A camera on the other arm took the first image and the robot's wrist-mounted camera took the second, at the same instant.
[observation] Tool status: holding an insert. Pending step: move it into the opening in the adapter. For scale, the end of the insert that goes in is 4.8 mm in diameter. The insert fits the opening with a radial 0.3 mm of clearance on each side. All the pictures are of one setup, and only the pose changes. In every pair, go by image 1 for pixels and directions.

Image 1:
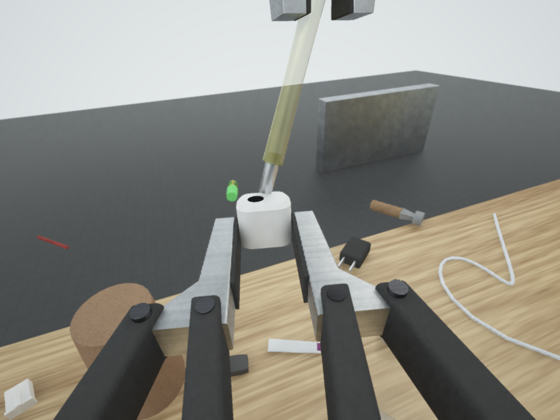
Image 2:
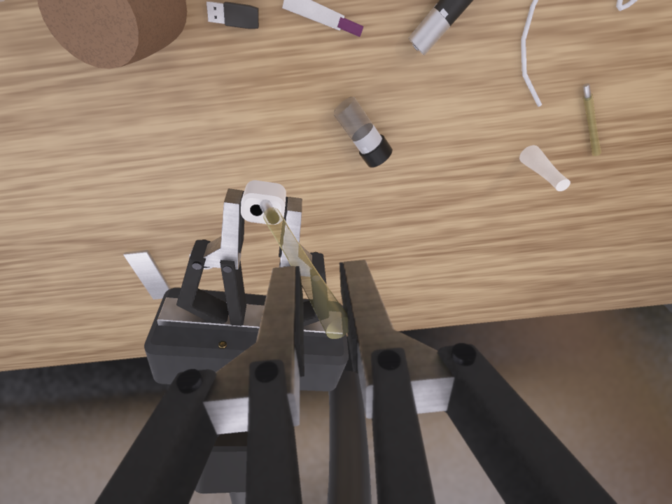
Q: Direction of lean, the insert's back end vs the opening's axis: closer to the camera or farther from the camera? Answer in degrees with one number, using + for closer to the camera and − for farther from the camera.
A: -4

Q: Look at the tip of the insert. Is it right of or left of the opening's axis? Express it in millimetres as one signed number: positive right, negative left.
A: 3.5

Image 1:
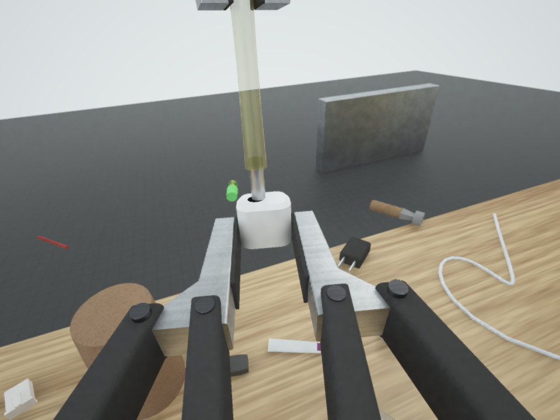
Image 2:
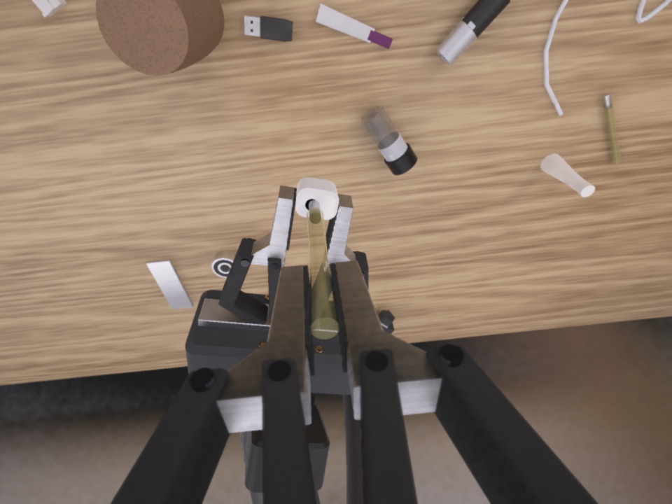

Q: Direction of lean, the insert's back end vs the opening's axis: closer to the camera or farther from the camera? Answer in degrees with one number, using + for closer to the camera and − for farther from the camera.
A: 0

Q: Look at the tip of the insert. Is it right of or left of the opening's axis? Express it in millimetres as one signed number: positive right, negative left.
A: 1.1

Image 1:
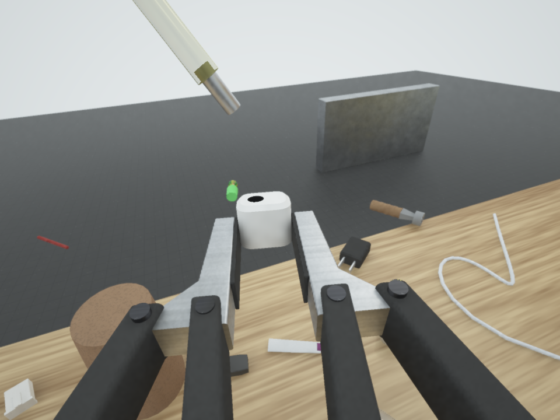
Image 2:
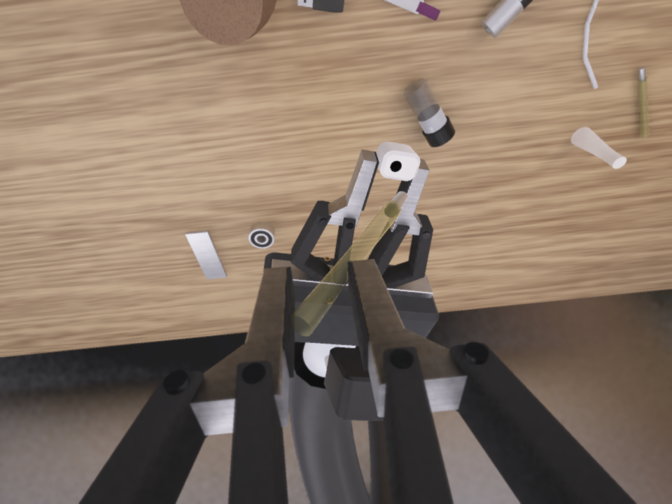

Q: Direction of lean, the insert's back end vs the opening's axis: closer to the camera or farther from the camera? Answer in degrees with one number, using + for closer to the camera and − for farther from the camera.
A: 10

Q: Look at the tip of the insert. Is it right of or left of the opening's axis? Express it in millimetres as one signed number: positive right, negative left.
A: -4.0
